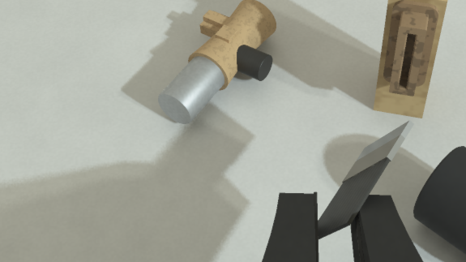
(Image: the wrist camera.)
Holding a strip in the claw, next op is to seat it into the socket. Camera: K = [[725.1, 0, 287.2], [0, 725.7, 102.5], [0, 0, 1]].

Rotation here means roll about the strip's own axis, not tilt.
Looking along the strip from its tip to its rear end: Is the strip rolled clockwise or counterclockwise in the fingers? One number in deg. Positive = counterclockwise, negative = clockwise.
30
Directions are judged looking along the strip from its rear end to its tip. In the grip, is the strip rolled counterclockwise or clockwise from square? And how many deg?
30° clockwise
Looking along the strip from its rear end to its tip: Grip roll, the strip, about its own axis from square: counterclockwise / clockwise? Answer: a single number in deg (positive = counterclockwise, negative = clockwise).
-30
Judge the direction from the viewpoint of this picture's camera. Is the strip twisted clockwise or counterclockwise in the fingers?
Clockwise
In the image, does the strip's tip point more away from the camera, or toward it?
Away
